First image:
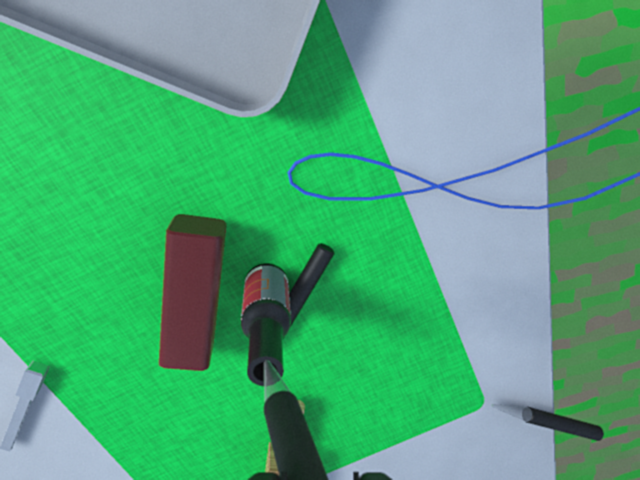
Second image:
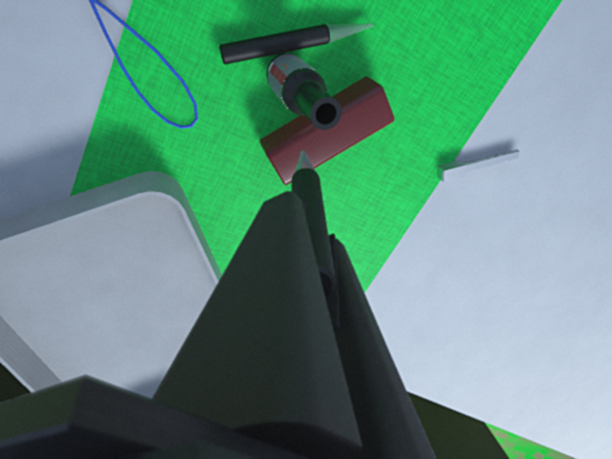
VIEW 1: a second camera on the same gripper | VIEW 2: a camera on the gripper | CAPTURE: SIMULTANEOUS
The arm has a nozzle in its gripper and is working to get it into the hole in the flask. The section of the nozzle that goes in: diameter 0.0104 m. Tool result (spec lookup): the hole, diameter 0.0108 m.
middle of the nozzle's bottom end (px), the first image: (267, 362)
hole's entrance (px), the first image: (265, 371)
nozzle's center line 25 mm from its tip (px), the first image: (278, 397)
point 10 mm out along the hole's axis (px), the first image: (265, 387)
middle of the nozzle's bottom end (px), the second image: (303, 152)
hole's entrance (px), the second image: (326, 113)
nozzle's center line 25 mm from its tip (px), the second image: (305, 175)
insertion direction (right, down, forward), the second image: [-0.27, -0.52, 0.81]
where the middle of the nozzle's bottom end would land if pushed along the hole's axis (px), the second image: (292, 137)
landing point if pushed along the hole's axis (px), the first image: (267, 333)
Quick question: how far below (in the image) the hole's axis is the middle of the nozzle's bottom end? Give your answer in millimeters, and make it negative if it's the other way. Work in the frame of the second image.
10.3
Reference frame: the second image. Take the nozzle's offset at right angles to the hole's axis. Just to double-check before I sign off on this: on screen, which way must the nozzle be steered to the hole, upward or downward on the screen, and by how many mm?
Upward, 10.3 mm
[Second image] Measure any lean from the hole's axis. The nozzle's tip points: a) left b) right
b
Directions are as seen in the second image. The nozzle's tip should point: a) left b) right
a
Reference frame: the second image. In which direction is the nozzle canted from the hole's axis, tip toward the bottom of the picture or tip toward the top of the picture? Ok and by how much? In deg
down, 1 degree
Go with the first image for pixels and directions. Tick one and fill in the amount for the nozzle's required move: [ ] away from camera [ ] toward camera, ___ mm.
Away from camera, 19.6 mm
